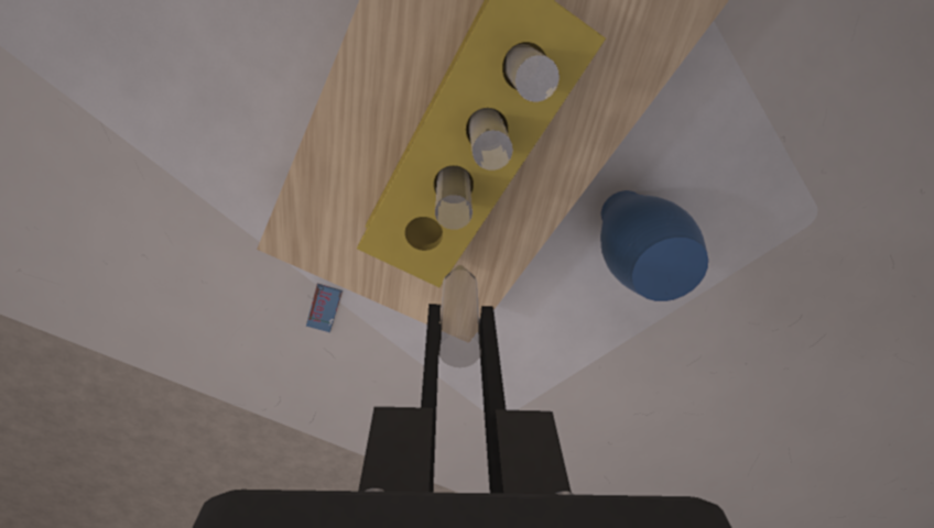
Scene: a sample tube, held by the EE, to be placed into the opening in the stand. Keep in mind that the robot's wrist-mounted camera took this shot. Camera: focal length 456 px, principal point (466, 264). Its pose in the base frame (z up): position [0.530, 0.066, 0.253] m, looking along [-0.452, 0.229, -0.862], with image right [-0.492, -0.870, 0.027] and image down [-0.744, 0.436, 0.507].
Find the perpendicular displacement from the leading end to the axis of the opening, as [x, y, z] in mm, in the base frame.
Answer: [13.3, 10.0, 0.0]
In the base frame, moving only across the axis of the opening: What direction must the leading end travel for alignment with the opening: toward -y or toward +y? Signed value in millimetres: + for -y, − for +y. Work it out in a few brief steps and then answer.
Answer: Move to the right ≈ -15.7 mm, along [-0.55, -0.84, 0.00]
Move further from the camera ≈ -5.6 mm, along [-0.84, 0.55, 0.00]
y: -15.7 × -0.84 + -5.6 × 0.55 = 10.1 mm
=> -10.1
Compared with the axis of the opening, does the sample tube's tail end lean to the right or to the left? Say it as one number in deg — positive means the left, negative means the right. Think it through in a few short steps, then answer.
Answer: Leading end at (460, 268)
30 mm back along its center line: (460, 313)
If it were straight, that would be at (461, 312)
The difference has a component of 1.3 px to the left
At about 2.88 px/mm, that's 1.3 / 2.88 = 0.5 mm
Its tail end leans asin(0.5 / 30) = 1° that way, so its leading end points to the right
=> 1
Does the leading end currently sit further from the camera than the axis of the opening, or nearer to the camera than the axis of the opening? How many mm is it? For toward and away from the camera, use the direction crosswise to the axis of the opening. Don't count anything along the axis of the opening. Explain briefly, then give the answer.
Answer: Leading end at (460, 268), opening at (423, 233)
Gap along the axis ≈ 18.1 mm
Pushed straight in, it lands at (459, 247)
Its miss has a component of 11.4 px further from the camera
Scale that way ≈ 2.05 px/mm
Offset = 11.4 / 2.05 = 5.6 mm
=> further, 5.6 mm
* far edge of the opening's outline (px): (423, 250)
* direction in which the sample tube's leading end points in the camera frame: [-0.01, -0.51, 0.86]
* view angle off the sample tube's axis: 31°
